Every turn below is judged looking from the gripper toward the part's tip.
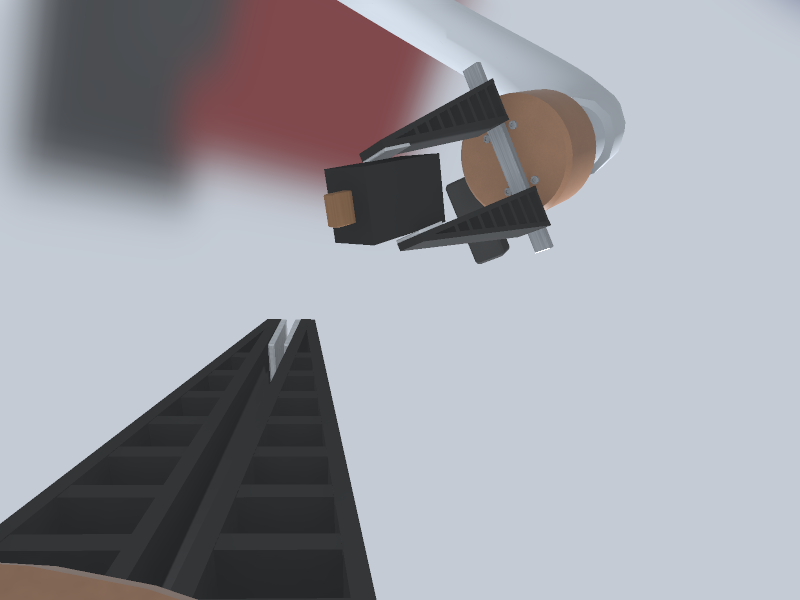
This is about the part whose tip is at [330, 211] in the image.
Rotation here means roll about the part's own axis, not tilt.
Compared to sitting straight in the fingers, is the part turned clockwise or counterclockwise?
counterclockwise
